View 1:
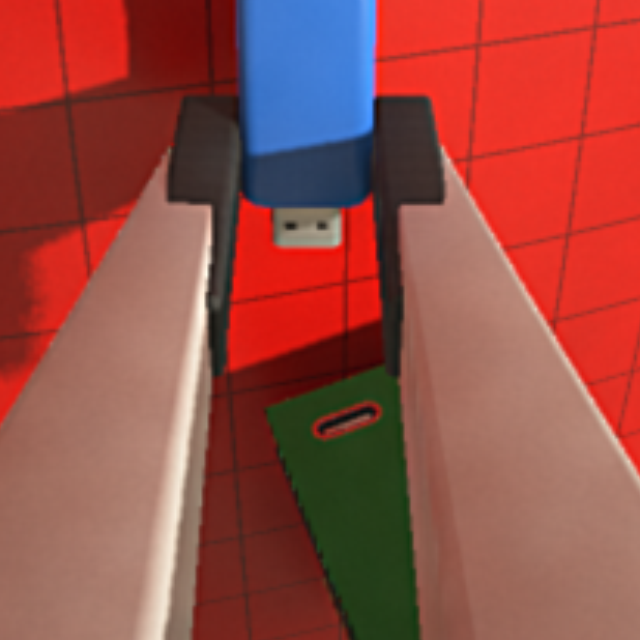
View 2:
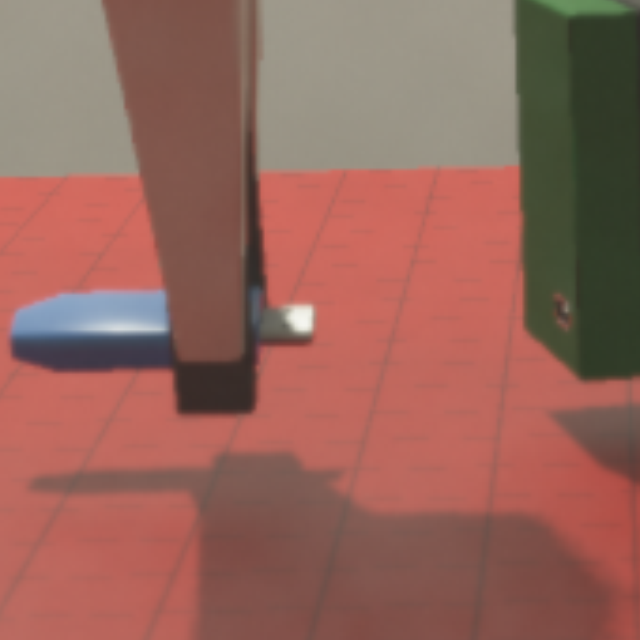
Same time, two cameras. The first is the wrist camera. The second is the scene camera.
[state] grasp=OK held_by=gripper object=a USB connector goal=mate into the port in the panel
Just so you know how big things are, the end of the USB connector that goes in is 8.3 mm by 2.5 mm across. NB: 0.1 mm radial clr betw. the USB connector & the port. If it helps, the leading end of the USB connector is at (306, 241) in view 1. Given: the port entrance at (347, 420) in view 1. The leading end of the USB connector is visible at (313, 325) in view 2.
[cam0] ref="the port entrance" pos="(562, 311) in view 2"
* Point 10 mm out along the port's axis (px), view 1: (332, 373)
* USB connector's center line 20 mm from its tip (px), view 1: (306, 96)
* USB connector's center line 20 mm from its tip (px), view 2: (160, 330)
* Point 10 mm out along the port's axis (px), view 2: (488, 316)
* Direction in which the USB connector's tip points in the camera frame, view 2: [1.00, -0.03, 0.09]
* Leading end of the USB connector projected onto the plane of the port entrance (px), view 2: (560, 310)
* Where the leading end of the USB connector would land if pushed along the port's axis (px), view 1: (357, 416)

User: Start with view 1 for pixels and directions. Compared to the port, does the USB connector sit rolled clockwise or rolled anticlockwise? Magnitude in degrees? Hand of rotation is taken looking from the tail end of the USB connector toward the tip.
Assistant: 16.5° clockwise

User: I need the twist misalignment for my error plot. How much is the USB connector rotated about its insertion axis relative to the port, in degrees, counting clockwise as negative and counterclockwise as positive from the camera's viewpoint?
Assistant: -16.5°

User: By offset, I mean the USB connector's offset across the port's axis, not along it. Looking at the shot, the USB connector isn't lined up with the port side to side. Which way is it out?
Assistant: Right

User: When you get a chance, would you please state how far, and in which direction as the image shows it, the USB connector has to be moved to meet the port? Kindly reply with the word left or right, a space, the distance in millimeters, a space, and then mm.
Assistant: left 1 mm
